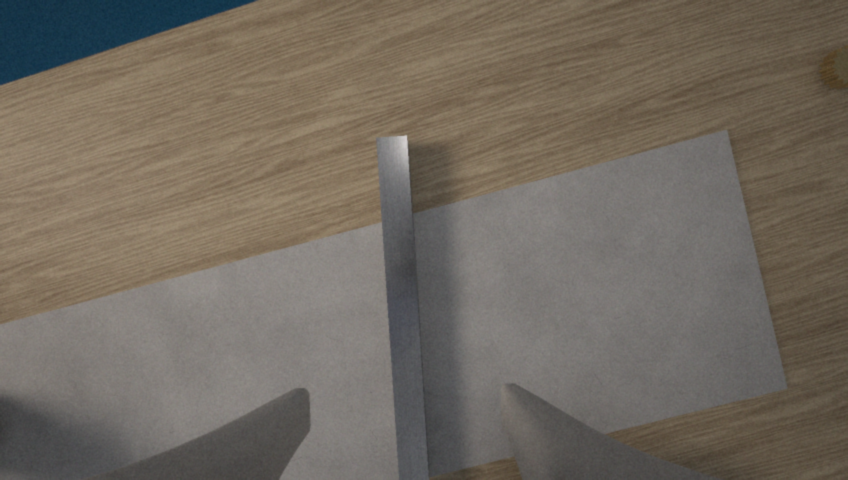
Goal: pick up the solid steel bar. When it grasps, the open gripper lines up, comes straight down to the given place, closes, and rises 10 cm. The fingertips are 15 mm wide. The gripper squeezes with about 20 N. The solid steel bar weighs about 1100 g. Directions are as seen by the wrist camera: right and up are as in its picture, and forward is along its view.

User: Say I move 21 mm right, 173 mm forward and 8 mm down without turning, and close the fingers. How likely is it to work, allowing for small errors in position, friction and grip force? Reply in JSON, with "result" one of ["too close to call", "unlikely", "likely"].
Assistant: {"result": "unlikely"}

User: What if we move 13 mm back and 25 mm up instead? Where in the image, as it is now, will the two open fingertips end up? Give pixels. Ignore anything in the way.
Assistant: (296, 342) and (510, 337)

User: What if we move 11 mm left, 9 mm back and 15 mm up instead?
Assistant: (263, 372) and (470, 367)

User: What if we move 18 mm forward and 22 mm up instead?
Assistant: (324, 329) and (491, 325)

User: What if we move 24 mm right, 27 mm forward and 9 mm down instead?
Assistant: (390, 401) and (546, 398)

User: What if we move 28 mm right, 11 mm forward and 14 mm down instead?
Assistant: (399, 434) and (575, 431)

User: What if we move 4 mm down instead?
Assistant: (310, 422) and (501, 419)
